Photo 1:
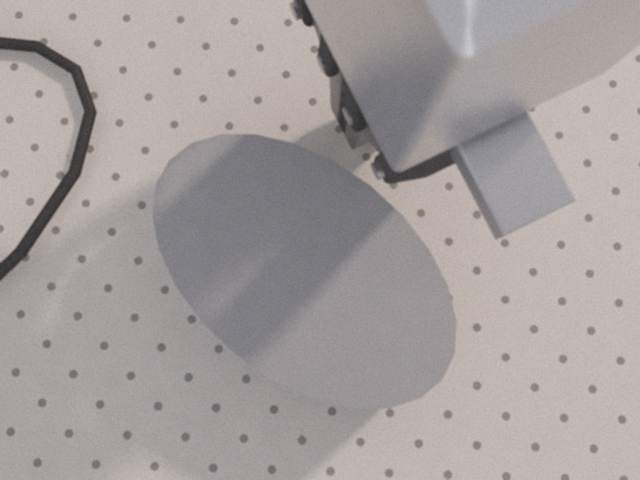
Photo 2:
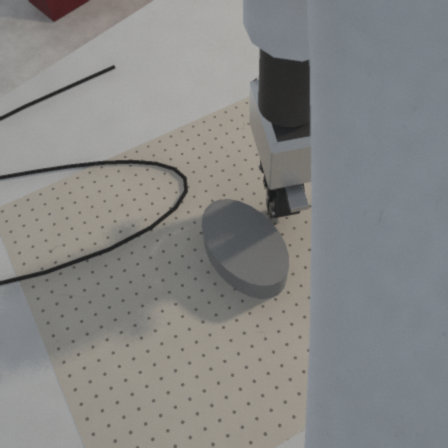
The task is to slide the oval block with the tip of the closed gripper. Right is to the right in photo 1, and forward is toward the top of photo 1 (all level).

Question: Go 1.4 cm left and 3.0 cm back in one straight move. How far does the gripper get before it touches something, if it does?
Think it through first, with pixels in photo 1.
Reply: Path of the gripper's tip: (366, 116) to (319, 214)
Height above the table: 0.6 cm to 0.6 cm
After 1.0 cm, a finger hits the oval block at (345, 170).
Answer: About 1.0 cm
